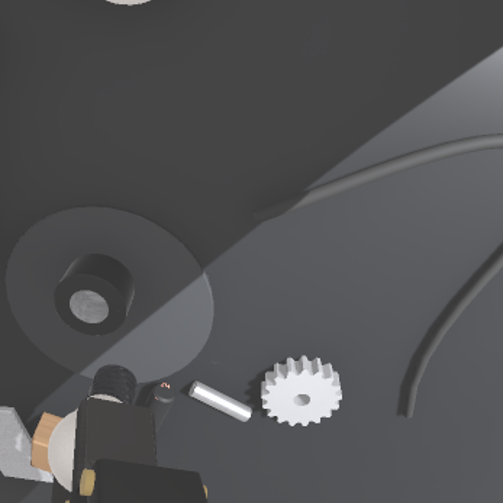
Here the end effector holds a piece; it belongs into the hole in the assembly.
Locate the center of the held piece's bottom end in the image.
(116, 380)
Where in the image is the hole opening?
(88, 307)
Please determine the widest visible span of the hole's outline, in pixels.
40
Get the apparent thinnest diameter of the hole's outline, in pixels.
31
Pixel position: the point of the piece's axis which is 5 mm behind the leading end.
(112, 390)
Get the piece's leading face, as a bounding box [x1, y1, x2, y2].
[95, 363, 137, 395]
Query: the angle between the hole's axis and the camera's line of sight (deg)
40
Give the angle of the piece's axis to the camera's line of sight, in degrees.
44
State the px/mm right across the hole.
2.8
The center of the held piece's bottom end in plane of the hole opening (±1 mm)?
No
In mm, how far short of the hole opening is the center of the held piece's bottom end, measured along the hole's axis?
26.6 mm
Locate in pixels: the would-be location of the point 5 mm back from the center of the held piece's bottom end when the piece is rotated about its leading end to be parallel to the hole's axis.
(112, 391)
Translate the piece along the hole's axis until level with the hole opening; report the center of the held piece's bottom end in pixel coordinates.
(134, 327)
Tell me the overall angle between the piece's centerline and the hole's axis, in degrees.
4
